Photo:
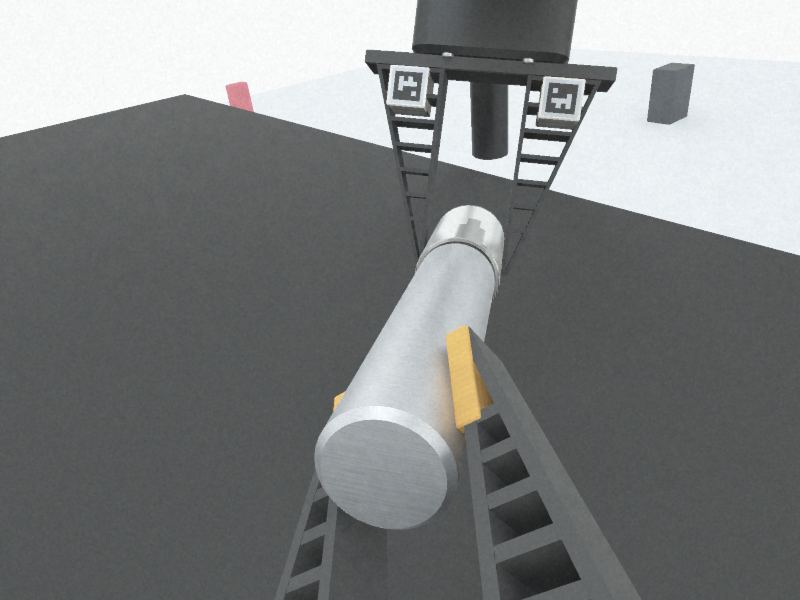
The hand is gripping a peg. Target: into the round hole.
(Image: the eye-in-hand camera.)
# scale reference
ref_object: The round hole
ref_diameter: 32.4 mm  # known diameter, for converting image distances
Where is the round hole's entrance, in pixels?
x=456, y=278
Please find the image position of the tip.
x=456, y=279
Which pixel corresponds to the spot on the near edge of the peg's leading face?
x=466, y=248
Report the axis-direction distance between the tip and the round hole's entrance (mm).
0.4
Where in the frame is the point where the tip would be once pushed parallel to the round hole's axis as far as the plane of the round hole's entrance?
x=456, y=278
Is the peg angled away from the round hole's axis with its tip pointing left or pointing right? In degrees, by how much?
1 degree right
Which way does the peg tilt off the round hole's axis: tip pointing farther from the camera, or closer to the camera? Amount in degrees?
1 degree farther
